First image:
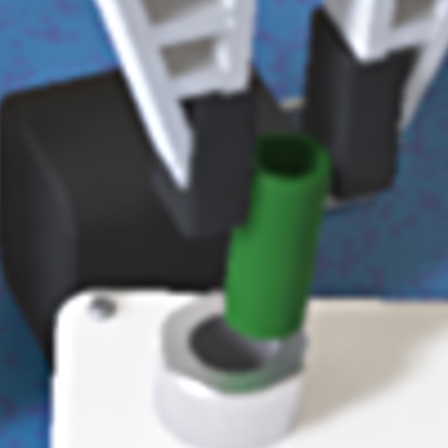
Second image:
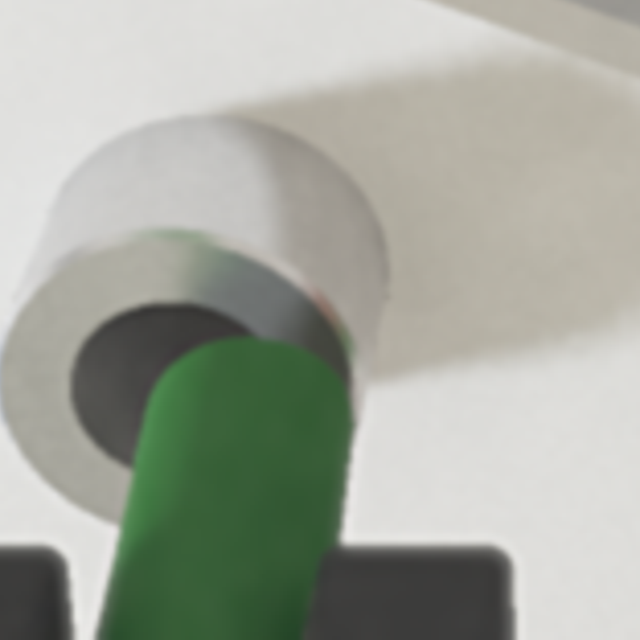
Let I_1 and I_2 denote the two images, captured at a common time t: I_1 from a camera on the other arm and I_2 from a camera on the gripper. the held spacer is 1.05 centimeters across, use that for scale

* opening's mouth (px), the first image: (232, 342)
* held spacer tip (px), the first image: (264, 312)
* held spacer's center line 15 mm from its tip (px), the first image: (278, 218)
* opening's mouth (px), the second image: (176, 392)
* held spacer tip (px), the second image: (251, 425)
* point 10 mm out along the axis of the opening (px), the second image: (134, 531)
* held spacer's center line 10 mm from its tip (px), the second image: (225, 570)
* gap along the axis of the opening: 3.2 mm
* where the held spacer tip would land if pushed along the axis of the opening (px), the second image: (262, 383)
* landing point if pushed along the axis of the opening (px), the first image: (263, 331)
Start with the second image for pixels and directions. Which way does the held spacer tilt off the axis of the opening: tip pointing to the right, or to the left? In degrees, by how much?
left, 2.9 deg
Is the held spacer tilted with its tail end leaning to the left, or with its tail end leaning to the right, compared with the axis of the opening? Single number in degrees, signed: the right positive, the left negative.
2.9
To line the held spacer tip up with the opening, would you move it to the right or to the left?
left
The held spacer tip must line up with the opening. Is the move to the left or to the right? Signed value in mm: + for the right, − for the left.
-4.1
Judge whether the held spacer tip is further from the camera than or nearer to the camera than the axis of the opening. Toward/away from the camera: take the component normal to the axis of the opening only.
nearer
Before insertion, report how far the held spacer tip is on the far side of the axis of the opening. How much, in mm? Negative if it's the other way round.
-1.8
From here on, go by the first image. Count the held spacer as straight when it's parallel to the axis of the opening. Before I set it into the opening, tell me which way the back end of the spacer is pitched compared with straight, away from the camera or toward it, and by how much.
Away from the camera by 1.5°
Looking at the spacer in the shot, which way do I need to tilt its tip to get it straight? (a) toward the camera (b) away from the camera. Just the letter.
b
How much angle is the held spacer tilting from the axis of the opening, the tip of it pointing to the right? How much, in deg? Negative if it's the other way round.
-2.7
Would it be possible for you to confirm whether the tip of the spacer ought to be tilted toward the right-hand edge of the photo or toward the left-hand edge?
It ought to be tilted toward the right-hand edge.
